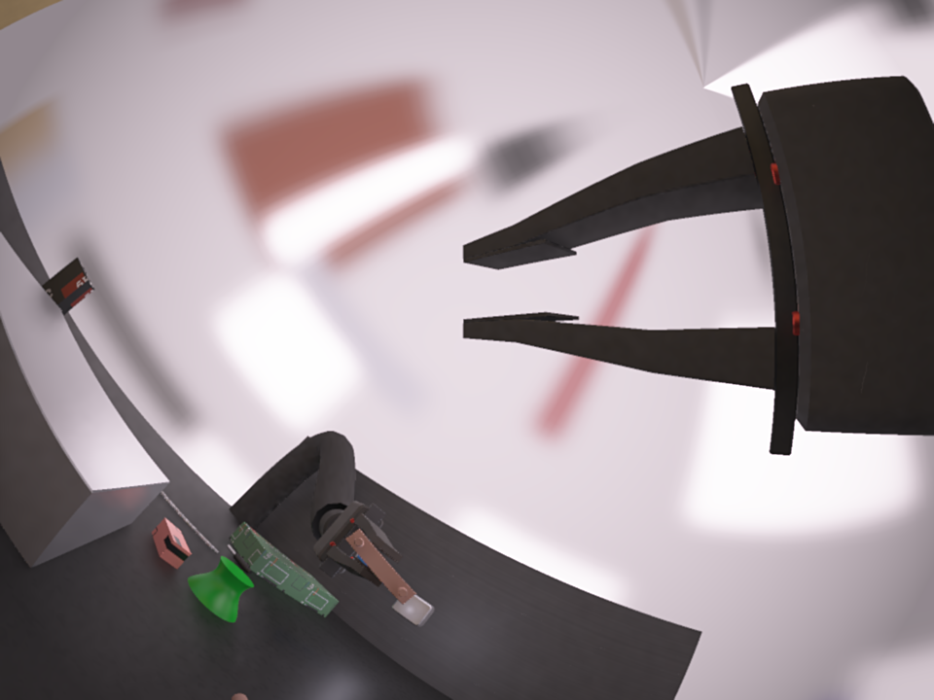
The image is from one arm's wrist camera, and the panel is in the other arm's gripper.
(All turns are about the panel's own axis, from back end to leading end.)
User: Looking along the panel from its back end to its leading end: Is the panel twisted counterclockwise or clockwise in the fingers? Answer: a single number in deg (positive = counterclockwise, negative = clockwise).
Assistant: 13
